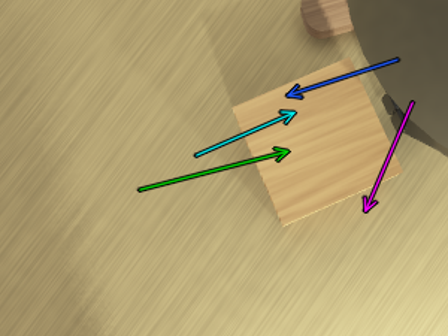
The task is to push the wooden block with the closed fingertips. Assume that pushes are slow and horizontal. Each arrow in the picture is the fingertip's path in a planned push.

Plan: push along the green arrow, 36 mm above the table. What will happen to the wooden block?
It slides along with almost no turn.
